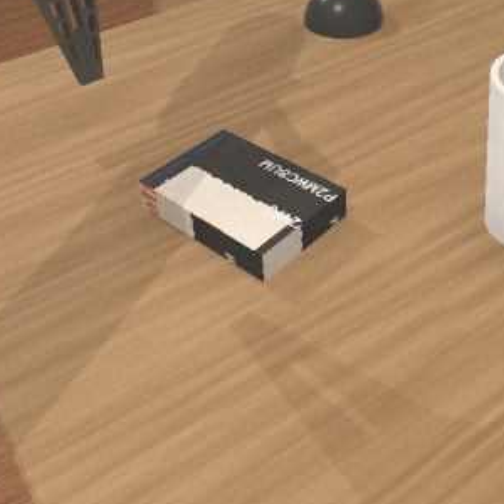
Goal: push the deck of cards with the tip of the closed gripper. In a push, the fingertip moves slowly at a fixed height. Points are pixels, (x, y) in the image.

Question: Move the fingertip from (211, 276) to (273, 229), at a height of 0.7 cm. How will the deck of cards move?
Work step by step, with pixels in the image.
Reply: In the image, it goes mostly right.
The center of mass is at (241, 198).
The push's line passes below the center of mass.
Pushing right, below the center of mass, turns it counterclockwise.
Answer: It slides, and turns counterclockwise by about 25° (seen from above).
